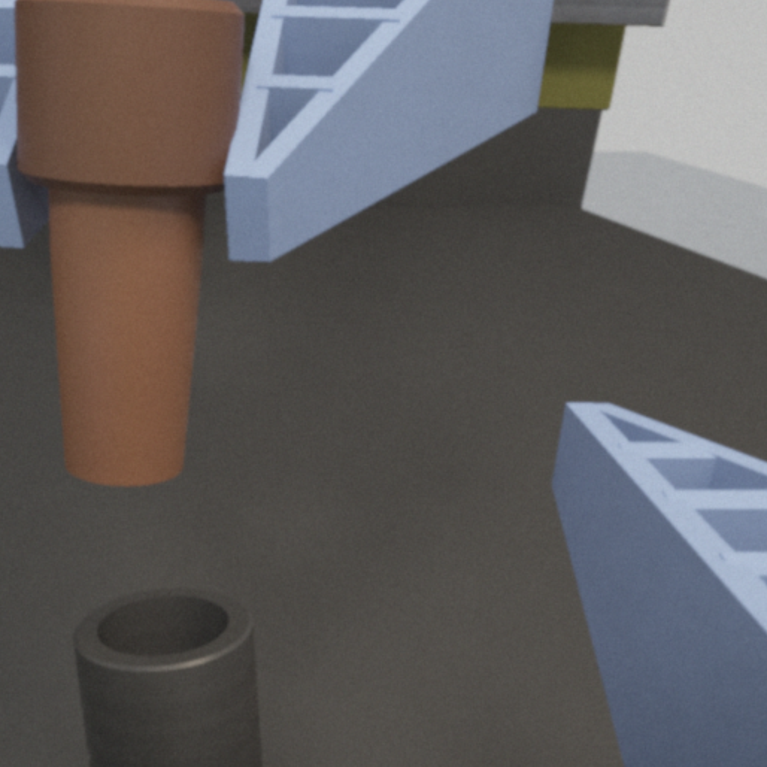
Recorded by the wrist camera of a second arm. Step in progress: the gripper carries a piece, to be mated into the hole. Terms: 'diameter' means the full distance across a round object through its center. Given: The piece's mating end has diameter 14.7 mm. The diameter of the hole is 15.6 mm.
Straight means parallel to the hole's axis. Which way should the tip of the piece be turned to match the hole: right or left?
Right
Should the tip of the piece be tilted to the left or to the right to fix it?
The tip should be tilted to the right.
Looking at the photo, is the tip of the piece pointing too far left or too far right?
It's pointing too far left.
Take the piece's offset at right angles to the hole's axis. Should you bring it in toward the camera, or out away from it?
Out away from it
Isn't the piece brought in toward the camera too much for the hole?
Yes
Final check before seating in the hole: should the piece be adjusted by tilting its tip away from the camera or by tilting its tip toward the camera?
It should be adjusted by tilting its tip 2° toward the camera.
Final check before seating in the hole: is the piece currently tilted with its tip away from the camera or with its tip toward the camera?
It is tilted with its tip 2° away from the camera.
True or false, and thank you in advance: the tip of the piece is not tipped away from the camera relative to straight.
False
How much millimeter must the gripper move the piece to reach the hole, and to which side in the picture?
2 mm to the right
